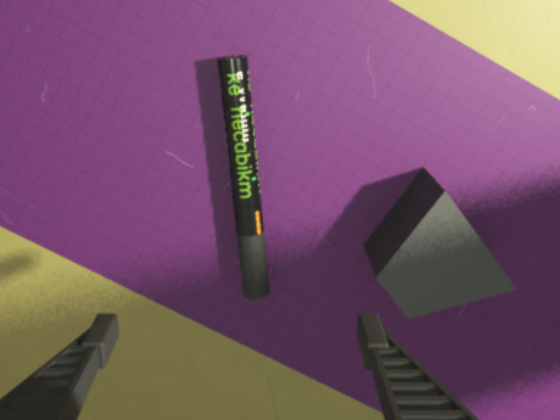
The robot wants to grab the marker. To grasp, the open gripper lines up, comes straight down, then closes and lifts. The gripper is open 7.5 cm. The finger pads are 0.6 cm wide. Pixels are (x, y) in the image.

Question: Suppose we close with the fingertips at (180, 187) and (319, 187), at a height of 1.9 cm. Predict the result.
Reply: The fingers miss it, and close on air.
